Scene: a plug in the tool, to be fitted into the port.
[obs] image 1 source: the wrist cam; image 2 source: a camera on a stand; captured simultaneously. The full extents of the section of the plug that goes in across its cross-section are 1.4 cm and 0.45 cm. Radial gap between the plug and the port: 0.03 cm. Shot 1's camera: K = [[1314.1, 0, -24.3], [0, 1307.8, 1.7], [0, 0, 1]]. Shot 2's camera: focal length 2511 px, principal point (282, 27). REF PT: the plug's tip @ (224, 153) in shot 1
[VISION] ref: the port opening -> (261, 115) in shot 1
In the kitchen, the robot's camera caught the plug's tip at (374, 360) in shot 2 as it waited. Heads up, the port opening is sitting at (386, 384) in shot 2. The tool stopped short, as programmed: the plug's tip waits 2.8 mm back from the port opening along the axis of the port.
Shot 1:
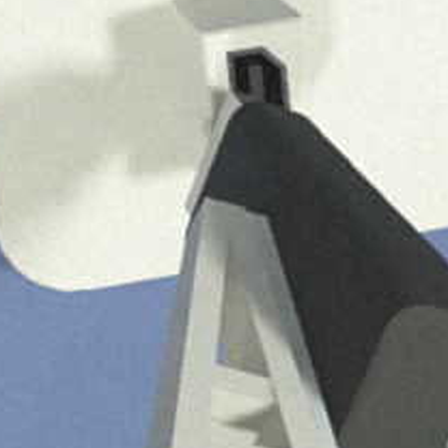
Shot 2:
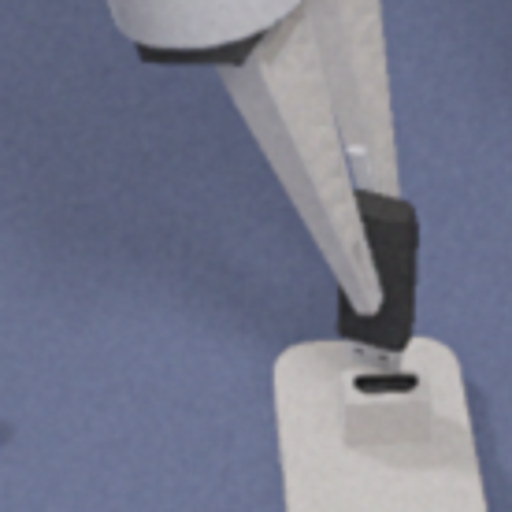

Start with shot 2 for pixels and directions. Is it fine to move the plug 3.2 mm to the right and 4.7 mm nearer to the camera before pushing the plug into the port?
Not yet. Turn the plug 27° anticlockwise, as seen from its tail end. Then make that move, and slide it straight in.
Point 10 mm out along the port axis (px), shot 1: (290, 147)
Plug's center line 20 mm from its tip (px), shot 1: (281, 230)
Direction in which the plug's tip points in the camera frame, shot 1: [-0.08, -0.25, 0.96]
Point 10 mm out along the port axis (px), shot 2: (387, 354)
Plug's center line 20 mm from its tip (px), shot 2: (376, 300)
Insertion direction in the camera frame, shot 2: [-0.01, 0.79, 0.61]
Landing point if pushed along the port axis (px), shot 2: (373, 369)
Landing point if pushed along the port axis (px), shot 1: (218, 144)
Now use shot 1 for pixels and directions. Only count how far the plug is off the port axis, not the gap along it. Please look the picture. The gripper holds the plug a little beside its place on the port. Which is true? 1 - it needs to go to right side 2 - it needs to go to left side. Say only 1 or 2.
1
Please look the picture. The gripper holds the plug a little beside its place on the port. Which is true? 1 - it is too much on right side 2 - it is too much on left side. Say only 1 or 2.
2
